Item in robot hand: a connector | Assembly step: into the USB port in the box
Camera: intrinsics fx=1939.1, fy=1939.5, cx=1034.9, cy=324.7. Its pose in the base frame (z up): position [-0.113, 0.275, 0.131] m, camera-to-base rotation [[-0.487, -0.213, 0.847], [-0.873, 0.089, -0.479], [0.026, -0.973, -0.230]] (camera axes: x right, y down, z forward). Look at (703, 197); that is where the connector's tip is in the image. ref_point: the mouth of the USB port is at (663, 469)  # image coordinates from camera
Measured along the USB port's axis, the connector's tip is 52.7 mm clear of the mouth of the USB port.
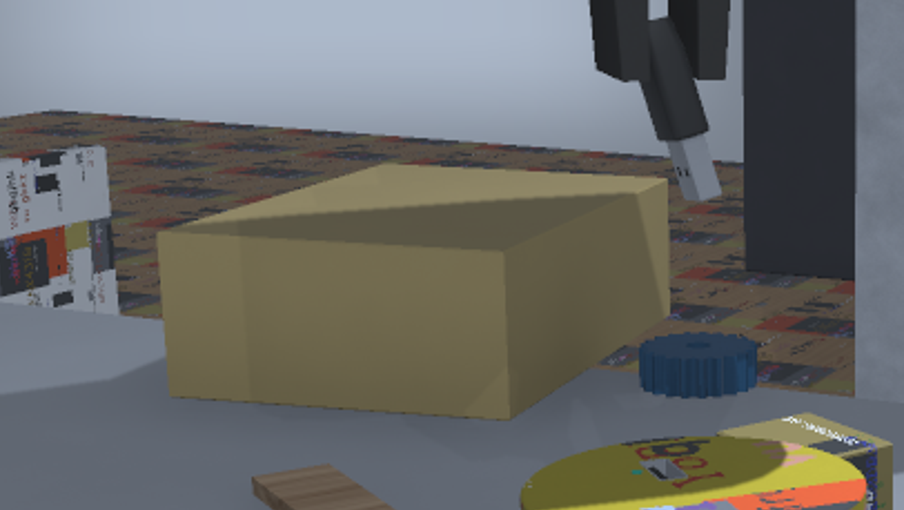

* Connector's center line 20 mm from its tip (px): (671, 95)
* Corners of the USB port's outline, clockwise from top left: (640, 462), (665, 459), (686, 476), (661, 480)
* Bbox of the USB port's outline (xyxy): [640, 459, 686, 480]
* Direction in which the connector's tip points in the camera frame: [0.27, 0.94, 0.21]
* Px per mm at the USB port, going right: 5.3
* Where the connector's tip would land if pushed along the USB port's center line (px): (706, 463)

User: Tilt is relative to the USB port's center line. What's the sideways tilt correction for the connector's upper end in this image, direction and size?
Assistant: Right, 17°

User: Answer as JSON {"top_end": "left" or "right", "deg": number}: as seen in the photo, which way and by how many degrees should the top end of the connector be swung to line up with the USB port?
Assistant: {"top_end": "right", "deg": 17}

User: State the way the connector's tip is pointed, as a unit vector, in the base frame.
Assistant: [-0.15, -0.25, -0.96]

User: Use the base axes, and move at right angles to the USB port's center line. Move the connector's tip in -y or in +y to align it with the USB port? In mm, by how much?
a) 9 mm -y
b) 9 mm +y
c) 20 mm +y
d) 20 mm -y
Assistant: b

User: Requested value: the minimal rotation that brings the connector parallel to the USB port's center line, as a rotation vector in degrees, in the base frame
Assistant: [15, -9, 0]

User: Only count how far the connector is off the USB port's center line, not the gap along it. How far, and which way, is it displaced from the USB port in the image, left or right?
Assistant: 8 mm right

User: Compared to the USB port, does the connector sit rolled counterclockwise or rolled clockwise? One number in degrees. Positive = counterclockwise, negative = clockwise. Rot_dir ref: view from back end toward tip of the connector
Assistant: -3

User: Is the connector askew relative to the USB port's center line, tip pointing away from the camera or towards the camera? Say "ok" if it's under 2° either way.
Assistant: Towards

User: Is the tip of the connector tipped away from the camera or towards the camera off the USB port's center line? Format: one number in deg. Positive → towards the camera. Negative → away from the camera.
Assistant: 4

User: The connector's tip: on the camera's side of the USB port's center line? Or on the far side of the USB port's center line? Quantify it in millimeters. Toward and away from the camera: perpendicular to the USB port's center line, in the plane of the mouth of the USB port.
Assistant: Far side, 3 mm

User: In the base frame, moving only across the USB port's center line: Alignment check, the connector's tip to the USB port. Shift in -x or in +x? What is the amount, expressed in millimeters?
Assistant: 0 mm
